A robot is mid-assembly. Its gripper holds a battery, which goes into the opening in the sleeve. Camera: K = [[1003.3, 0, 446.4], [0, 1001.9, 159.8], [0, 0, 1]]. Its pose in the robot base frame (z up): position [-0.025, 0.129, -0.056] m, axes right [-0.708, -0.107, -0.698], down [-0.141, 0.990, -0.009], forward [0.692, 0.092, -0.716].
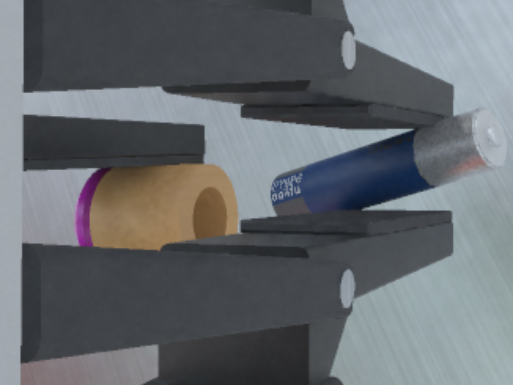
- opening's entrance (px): (210, 219)
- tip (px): (289, 201)
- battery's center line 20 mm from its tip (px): (374, 174)
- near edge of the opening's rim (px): (192, 219)
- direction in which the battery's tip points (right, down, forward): [-0.82, 0.25, 0.51]
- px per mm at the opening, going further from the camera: 2.7
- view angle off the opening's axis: 59.1 degrees
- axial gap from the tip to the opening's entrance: 18.2 mm
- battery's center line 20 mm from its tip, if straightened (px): (390, 200)
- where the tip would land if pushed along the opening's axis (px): (202, 201)
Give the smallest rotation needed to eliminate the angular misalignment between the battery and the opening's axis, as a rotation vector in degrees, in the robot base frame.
[8, -13, -12]
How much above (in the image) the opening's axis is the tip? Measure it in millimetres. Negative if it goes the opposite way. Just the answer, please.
3.4
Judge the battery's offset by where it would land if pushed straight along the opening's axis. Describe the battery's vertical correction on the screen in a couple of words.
Move it down
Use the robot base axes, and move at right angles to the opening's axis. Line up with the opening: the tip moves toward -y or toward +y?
+y
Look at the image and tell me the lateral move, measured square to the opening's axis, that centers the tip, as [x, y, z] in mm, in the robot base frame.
[0.7, 3.7, -2.6]
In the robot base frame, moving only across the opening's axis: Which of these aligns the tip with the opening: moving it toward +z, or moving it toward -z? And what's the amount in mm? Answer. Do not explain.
-z, 2.6 mm
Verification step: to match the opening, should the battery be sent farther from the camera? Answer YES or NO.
YES
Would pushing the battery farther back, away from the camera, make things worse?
No
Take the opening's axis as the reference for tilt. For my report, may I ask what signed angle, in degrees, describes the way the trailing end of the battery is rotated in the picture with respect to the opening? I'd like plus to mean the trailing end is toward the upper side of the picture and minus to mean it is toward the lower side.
+13.3°
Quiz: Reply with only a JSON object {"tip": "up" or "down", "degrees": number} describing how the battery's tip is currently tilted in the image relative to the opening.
{"tip": "down", "degrees": 13.3}
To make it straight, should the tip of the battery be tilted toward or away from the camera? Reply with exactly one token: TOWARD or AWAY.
TOWARD
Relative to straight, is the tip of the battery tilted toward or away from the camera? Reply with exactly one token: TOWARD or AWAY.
AWAY
